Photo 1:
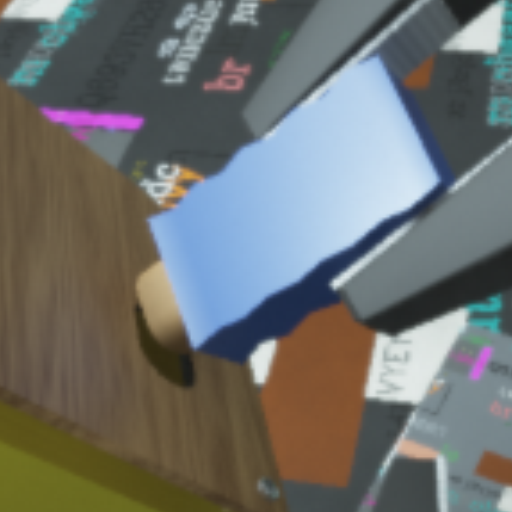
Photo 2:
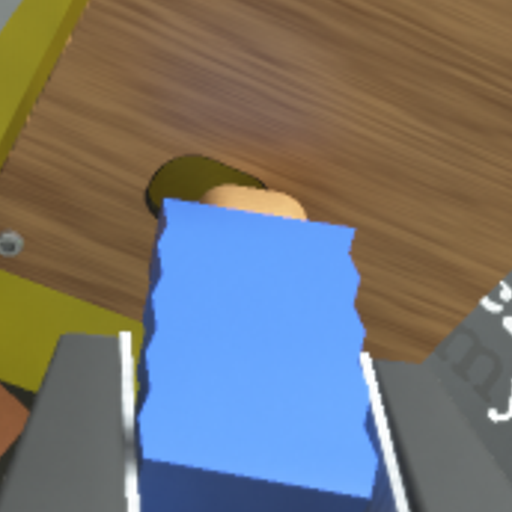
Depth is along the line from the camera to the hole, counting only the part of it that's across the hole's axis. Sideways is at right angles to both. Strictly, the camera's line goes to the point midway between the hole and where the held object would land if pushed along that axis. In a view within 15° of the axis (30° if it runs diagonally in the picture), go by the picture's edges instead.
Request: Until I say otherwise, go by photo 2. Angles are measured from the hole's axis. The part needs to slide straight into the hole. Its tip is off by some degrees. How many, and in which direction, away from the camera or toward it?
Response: 2 degrees, away from the camera.
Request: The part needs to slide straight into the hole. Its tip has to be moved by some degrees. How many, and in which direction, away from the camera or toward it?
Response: 2 degrees, toward the camera.
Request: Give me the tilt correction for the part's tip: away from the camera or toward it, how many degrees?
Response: Toward the camera, 2°
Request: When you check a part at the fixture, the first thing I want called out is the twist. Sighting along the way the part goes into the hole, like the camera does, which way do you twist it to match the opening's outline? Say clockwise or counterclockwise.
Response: clockwise
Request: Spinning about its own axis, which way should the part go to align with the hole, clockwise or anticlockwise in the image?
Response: It should go clockwise.
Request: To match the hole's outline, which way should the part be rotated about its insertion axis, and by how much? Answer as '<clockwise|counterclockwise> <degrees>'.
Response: clockwise 18
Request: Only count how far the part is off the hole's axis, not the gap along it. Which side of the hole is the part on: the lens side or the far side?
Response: the far side
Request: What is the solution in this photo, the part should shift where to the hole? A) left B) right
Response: A
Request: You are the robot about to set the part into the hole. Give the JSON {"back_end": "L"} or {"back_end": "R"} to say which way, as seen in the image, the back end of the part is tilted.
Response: {"back_end": "L"}
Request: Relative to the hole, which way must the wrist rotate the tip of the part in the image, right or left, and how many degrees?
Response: Left, 4 degrees
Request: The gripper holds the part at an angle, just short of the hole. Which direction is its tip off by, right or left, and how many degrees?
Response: Right, 4 degrees
